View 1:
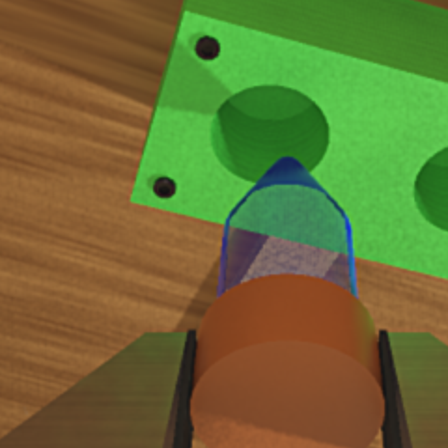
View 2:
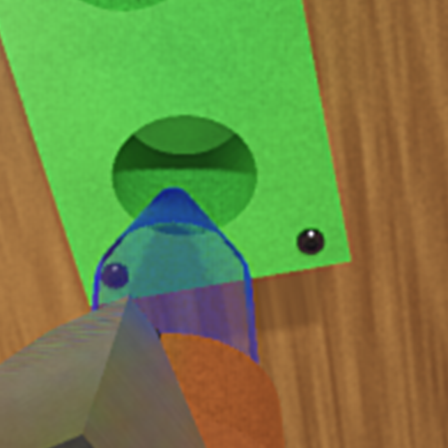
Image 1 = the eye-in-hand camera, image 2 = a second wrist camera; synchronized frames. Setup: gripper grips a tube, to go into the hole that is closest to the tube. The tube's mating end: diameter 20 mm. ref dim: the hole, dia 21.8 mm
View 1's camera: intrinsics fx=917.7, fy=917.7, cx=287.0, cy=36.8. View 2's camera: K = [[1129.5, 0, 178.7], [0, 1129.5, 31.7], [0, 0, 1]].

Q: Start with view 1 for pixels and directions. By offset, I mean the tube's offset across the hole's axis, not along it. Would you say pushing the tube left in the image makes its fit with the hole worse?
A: No
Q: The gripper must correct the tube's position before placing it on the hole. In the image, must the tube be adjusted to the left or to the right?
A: To the left
